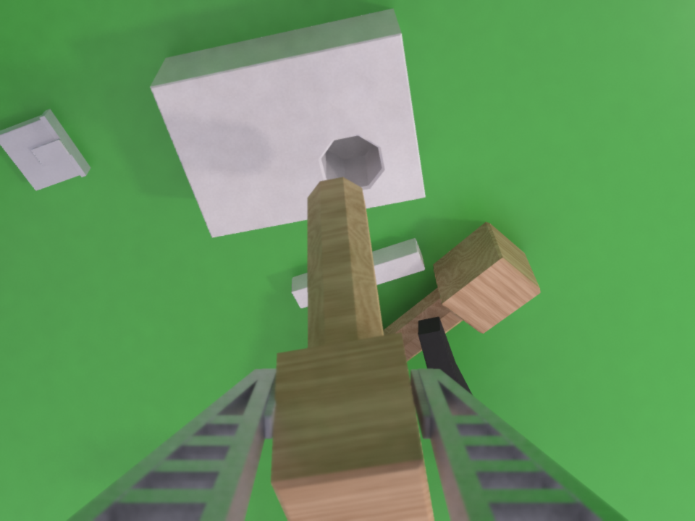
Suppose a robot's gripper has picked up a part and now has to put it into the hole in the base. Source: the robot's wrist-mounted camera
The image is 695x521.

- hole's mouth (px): (351, 164)
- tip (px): (336, 202)
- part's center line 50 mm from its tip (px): (344, 313)
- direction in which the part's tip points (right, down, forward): [-0.05, -0.61, 0.79]
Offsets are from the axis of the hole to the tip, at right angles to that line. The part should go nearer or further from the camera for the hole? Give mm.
Further, 1 mm.
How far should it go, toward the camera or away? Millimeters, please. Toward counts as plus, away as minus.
-1 mm
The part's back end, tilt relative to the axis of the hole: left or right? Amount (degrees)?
right, 1°
